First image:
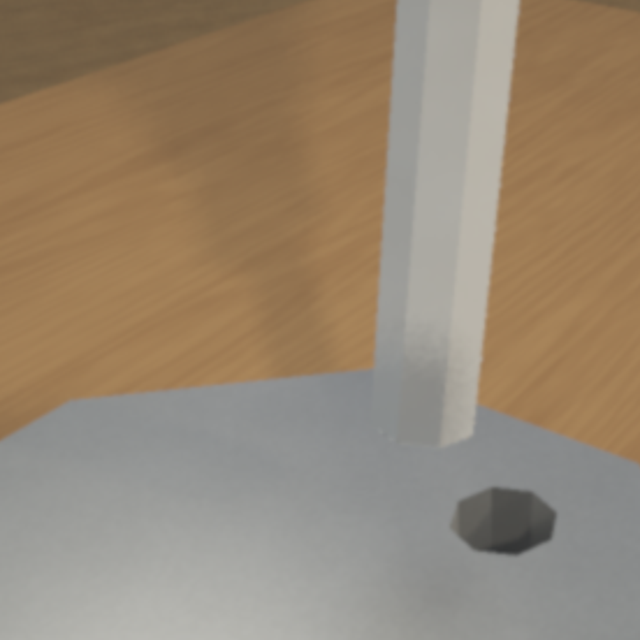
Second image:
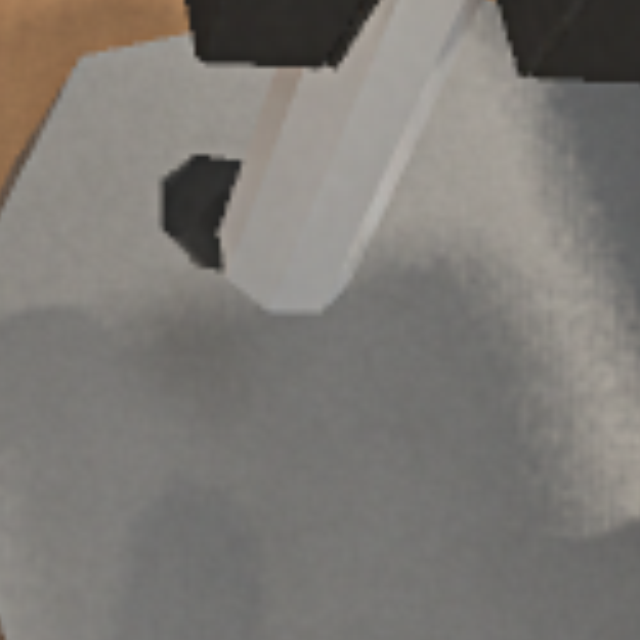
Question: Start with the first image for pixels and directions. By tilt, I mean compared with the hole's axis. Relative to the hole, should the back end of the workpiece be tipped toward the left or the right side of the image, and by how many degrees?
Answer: Toward the left side, 5 degrees
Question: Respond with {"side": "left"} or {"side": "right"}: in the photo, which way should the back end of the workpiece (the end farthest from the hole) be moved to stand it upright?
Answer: {"side": "left"}
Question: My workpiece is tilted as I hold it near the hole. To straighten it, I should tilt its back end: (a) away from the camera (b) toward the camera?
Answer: b
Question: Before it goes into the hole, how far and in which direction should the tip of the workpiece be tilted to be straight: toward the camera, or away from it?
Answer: 7° away from the camera
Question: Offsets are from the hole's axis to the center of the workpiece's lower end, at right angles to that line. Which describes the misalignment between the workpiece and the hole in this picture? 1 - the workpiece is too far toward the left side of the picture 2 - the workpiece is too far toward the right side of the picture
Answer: 1
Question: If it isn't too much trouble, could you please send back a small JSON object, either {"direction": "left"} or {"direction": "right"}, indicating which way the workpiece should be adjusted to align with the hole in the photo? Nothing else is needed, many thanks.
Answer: {"direction": "right"}
